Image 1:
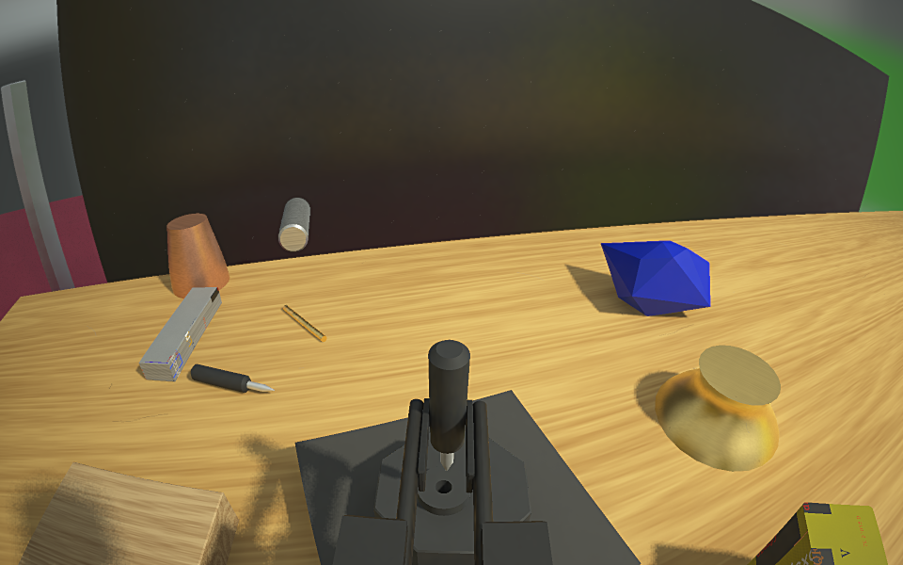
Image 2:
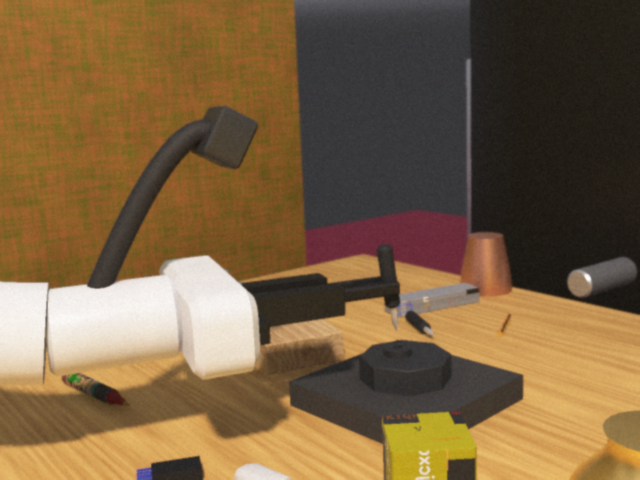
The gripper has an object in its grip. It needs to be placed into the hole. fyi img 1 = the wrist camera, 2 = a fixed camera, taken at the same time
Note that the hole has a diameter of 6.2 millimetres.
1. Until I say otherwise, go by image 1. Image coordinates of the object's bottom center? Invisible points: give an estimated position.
(446, 470)
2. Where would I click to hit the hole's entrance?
(443, 486)
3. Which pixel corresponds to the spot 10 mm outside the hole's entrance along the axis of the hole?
(444, 470)
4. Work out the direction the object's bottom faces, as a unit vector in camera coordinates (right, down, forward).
[-0.02, 0.80, 0.60]
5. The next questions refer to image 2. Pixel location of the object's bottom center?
(396, 331)
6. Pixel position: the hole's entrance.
(397, 346)
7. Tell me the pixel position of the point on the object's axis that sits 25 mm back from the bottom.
(391, 296)
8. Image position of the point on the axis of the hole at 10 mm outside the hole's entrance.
(397, 332)
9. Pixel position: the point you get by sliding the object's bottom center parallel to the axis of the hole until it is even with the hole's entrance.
(397, 347)
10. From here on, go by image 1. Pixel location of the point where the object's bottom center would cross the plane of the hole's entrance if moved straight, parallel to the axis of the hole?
(446, 488)
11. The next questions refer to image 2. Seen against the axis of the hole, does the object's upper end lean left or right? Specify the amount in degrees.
7° left
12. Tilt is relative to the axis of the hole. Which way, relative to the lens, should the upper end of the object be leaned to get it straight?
Away from the lens
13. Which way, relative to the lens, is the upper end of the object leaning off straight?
Toward the lens
